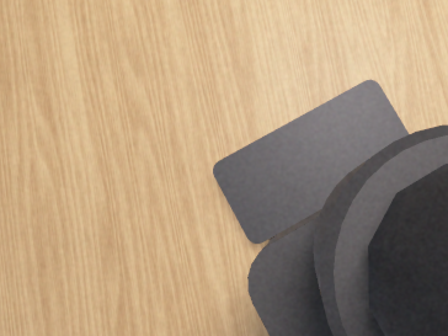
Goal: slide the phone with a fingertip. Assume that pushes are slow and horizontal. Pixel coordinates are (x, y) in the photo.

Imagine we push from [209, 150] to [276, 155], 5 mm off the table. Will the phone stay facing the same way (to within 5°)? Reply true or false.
false
